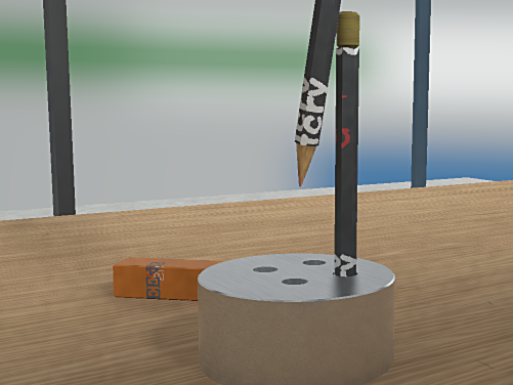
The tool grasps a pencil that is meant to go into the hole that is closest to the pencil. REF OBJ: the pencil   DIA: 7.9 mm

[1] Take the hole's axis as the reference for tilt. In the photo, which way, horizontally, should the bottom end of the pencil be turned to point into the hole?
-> Right
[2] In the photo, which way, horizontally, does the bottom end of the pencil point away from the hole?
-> Left
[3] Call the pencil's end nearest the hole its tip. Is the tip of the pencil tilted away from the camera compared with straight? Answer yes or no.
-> yes
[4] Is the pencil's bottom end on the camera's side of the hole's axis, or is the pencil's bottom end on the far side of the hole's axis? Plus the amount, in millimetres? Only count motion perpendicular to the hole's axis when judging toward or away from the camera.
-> Camera's side, 2.6 mm
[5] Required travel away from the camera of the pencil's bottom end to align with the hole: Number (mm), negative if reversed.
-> 2.6
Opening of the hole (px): (294,281)
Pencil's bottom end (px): (300,186)
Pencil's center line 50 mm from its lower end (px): (323,31)
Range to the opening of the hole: 25.0 cm
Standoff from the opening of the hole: 32.6 mm
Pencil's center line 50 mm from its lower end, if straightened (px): (300,29)
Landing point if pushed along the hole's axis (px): (299,283)
